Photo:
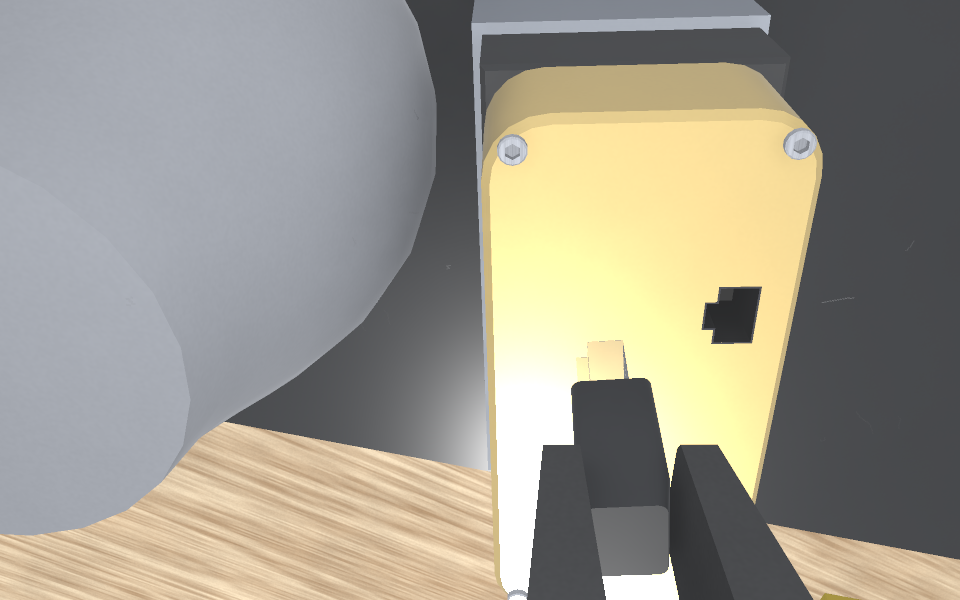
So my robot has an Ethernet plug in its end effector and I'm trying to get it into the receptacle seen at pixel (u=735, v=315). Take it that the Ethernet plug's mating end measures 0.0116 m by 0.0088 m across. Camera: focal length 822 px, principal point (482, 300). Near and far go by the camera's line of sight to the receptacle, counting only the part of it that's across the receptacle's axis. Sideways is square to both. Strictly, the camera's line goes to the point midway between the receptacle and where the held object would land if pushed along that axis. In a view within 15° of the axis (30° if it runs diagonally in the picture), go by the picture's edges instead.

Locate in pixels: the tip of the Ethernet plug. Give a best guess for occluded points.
(605, 366)

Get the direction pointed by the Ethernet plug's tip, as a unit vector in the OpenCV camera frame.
[0.06, -0.50, 0.87]

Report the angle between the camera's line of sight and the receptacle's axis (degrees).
36°

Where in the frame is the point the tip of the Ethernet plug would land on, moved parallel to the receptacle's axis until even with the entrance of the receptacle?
(603, 350)

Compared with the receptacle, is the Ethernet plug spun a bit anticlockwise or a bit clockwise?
anticlockwise

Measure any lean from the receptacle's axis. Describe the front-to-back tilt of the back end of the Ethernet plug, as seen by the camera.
Leaning toward the camera

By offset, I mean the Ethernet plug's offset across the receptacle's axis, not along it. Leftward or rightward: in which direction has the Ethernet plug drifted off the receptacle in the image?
Leftward

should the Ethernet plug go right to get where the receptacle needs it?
yes

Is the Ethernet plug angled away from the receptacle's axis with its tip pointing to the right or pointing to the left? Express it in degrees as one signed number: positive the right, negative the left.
1
